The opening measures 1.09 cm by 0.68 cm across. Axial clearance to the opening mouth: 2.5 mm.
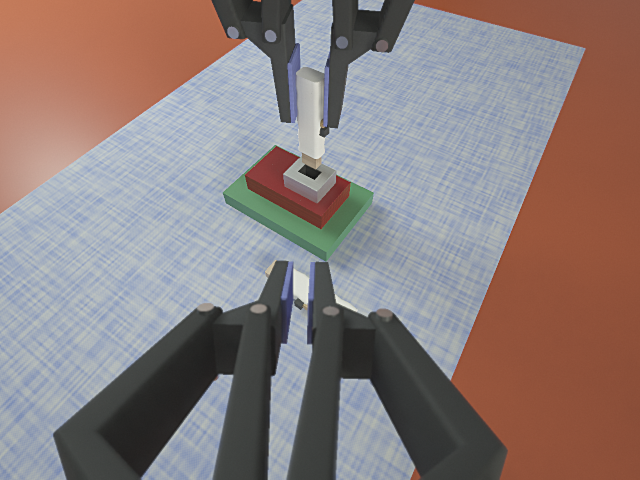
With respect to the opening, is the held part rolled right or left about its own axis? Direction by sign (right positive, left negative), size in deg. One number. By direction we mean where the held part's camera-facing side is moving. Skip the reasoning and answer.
-1

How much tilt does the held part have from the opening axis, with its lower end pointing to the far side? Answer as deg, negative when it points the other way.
0

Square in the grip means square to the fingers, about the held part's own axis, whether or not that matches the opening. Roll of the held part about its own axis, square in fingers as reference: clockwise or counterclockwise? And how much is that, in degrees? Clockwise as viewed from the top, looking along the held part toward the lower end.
26° clockwise

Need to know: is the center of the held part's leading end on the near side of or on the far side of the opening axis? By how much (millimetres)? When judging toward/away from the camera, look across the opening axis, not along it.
4 mm to the far side

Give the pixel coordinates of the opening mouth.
(309, 171)

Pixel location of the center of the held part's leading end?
(311, 163)

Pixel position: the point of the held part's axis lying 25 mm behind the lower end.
(311, 126)

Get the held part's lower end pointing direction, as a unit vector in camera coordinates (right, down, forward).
[0.00, 0.56, 0.83]

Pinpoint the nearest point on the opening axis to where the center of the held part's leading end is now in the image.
(309, 168)

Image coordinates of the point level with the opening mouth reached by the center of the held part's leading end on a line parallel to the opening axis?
(311, 166)
